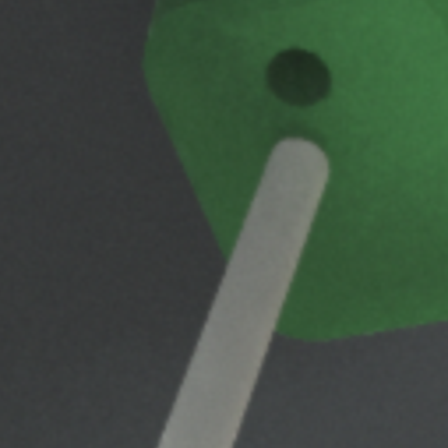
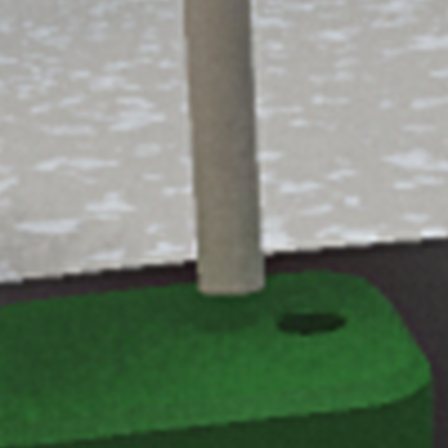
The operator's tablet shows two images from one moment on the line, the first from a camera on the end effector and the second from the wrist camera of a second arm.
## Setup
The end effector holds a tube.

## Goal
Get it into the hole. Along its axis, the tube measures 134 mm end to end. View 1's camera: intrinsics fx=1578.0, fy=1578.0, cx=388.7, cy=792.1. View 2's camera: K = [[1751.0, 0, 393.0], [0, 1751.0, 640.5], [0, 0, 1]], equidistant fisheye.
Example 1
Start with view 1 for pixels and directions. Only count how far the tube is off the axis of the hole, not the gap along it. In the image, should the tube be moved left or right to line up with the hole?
Left
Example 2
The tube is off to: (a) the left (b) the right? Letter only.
b
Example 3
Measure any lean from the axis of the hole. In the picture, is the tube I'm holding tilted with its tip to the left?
No
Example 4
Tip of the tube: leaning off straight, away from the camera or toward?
Toward
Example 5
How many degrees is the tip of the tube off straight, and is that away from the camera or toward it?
2°, toward the camera
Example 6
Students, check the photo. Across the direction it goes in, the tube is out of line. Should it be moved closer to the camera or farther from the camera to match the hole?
Closer
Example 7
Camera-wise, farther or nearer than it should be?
Farther
